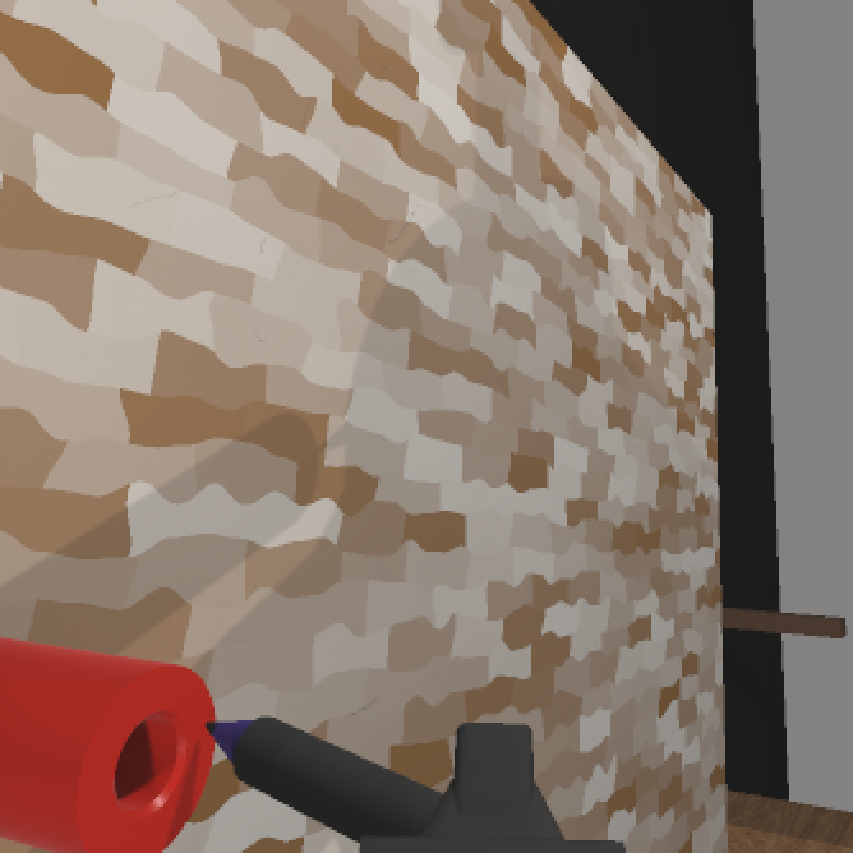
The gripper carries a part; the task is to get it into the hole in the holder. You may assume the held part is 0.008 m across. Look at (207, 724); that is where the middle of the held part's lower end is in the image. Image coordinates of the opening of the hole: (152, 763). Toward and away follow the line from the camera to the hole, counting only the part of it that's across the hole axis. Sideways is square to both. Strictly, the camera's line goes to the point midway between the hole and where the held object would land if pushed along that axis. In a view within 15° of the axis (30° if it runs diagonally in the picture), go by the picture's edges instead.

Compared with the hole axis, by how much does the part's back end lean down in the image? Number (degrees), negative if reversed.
+9.1

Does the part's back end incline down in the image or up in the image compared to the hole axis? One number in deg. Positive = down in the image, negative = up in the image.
+9.1

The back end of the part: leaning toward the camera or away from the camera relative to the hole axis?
Toward

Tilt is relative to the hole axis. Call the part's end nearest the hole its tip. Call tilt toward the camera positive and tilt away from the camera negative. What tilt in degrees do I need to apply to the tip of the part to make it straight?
+4.9°

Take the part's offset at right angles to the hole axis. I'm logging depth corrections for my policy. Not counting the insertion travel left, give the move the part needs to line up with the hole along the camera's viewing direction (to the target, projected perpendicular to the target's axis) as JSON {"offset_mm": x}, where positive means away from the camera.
{"offset_mm": -7.1}

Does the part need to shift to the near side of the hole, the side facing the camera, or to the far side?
near
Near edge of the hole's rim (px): (123, 758)
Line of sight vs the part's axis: 44.7 degrees
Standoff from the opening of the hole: 1.2 mm
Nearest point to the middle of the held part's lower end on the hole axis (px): (158, 764)
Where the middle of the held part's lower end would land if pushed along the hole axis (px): (201, 723)
